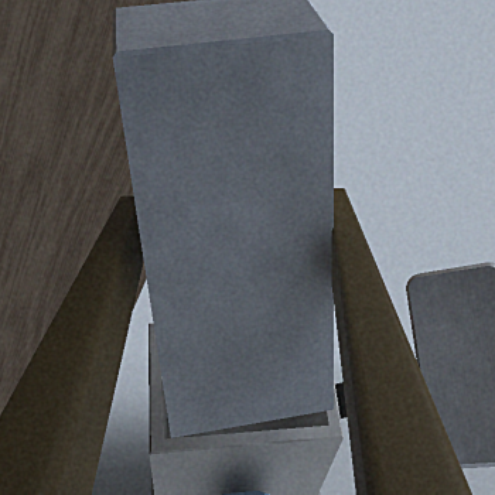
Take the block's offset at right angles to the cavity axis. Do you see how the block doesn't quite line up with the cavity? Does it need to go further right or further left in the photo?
It needs to go further left.
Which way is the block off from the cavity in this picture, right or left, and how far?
Right, 1.0 mm
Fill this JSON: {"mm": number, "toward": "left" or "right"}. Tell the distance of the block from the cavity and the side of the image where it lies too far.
{"mm": 1.0, "toward": "right"}
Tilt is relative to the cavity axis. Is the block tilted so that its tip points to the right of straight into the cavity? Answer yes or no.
yes
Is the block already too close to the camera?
Yes
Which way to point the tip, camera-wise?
Away from the camera.
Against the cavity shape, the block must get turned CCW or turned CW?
CW
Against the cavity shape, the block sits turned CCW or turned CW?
CCW
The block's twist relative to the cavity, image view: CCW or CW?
CCW
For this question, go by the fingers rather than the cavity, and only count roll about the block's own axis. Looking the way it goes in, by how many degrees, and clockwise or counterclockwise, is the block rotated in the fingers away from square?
It's rotated 10° counterclockwise away from square.
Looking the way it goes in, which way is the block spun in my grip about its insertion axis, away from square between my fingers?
Counterclockwise
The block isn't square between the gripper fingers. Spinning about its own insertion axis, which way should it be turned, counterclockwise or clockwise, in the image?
clockwise
